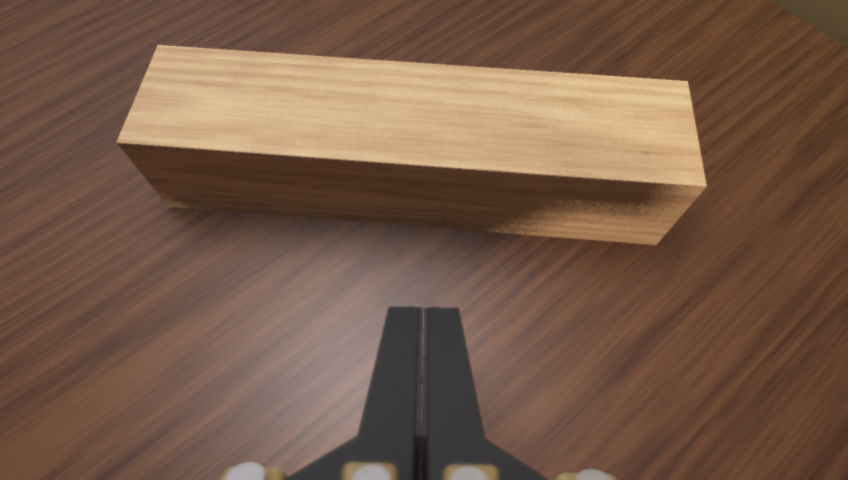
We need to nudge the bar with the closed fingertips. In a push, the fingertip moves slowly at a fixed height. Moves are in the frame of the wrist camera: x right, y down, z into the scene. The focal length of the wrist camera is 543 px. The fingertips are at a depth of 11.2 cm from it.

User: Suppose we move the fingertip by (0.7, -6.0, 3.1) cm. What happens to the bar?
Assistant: It slides, and turns counterclockwise by about 15° (seen from above).

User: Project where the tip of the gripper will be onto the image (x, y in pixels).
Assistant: (448, 101)

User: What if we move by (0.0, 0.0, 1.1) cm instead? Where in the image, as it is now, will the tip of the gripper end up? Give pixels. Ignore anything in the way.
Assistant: (422, 344)

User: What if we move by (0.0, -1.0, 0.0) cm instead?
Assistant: (422, 309)

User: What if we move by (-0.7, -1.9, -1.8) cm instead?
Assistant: (384, 268)
